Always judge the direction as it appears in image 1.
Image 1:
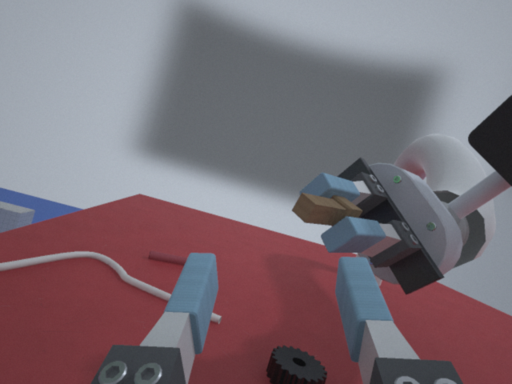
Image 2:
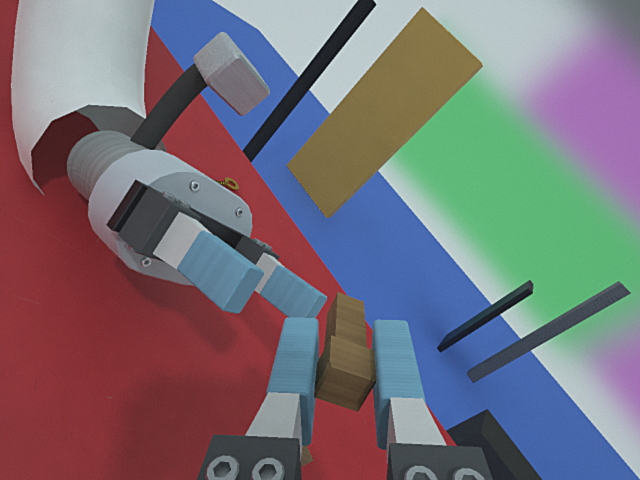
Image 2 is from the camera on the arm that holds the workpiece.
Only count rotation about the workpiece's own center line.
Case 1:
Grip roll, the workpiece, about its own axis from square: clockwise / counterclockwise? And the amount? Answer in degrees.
Counterclockwise, 22 degrees
